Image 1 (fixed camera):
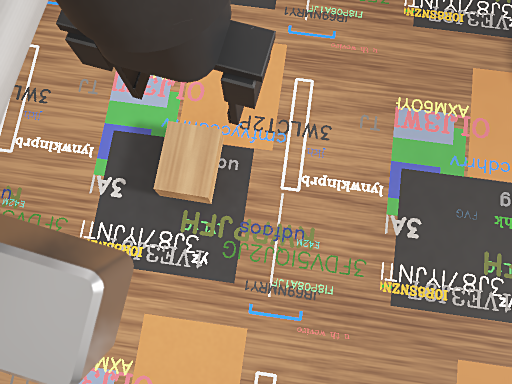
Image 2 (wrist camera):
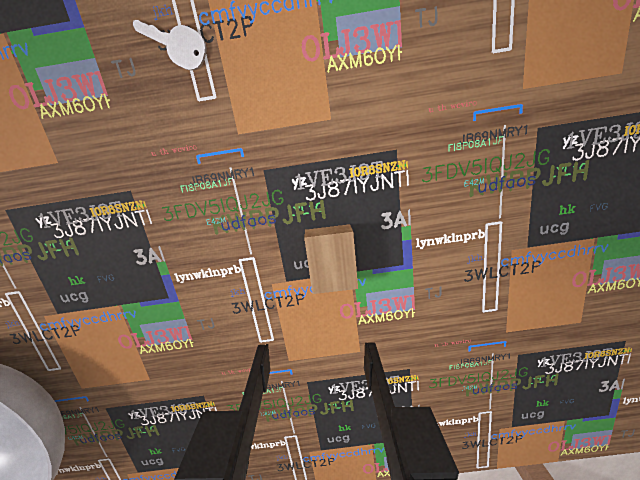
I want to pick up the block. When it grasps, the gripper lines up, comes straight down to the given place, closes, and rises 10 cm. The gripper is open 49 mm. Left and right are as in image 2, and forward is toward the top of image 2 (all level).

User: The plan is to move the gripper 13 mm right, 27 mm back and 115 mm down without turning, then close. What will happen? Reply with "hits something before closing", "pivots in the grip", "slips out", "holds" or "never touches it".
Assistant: slips out
